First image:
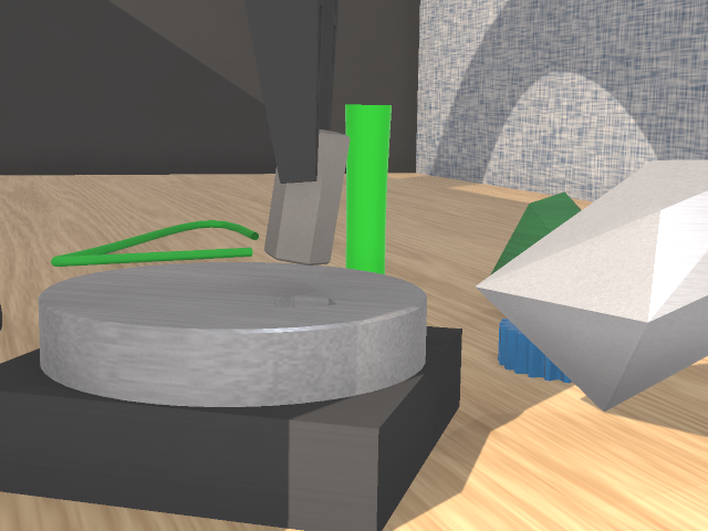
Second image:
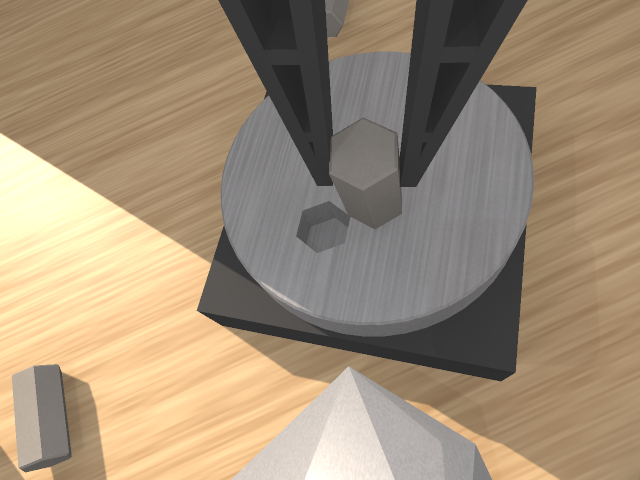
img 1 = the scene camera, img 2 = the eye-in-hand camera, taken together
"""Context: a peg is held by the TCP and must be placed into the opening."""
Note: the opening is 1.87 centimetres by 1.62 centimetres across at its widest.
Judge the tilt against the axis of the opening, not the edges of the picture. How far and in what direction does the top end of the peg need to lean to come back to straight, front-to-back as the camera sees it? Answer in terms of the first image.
2° away from the camera
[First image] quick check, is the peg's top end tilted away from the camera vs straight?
no
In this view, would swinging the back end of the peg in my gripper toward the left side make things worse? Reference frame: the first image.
No
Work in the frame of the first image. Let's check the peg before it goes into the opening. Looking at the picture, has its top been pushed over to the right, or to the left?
Right
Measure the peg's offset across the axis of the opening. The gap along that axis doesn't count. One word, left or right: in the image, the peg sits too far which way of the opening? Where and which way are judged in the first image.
left
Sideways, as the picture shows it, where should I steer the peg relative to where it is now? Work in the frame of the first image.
Further right
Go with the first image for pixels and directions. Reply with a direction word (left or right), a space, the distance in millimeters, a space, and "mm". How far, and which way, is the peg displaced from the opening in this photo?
left 1.6 mm
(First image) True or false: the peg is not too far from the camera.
False
